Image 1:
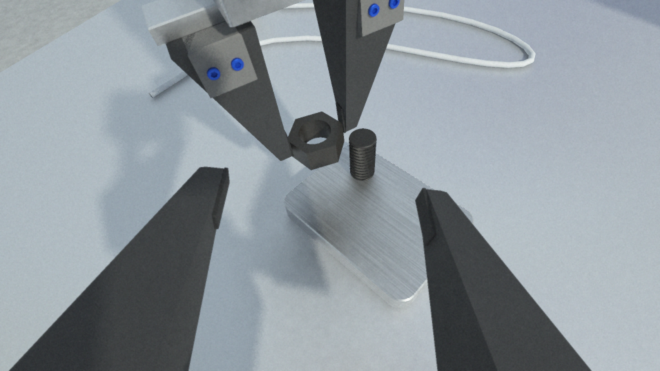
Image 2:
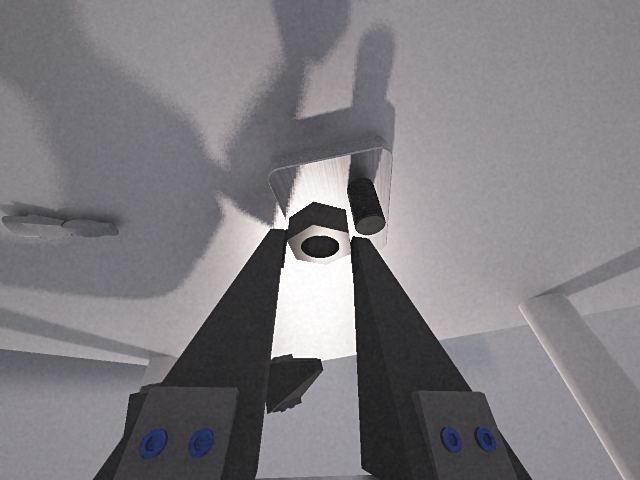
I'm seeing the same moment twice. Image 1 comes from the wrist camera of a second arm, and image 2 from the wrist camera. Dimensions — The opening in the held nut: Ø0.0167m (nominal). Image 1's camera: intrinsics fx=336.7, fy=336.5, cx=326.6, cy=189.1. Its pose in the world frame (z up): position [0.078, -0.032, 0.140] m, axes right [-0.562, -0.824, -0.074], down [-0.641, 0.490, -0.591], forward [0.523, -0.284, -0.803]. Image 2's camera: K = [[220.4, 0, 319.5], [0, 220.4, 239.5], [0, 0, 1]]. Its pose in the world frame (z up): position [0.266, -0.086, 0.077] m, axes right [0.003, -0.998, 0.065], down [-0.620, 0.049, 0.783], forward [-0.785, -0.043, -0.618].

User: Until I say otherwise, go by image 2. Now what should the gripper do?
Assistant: Swing the held nut's rear end 4° to the right, pivoting on its leading end. Move the held nut 0.0236 m to the right and 0.0113 m further from the camera. Then push it straight on.
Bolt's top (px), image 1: (362, 137)
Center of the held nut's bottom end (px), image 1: (318, 149)
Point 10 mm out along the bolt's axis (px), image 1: (362, 123)
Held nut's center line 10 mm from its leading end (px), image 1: (315, 136)
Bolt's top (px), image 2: (370, 226)
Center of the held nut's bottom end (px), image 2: (320, 224)
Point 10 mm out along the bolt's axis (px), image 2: (374, 241)
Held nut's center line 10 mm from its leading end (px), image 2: (320, 240)
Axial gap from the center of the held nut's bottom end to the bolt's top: 0.0024 m
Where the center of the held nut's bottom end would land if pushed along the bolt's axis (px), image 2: (319, 220)
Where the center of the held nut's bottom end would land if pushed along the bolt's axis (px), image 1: (318, 152)

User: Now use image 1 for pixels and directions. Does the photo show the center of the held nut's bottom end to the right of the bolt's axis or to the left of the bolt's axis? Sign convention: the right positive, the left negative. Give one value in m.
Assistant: -0.0246

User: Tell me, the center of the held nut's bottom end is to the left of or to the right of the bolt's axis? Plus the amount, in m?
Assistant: Left, 0.0246 m

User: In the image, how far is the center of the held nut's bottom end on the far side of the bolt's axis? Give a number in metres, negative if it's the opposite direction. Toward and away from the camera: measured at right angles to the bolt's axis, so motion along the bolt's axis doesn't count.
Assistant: -0.0091
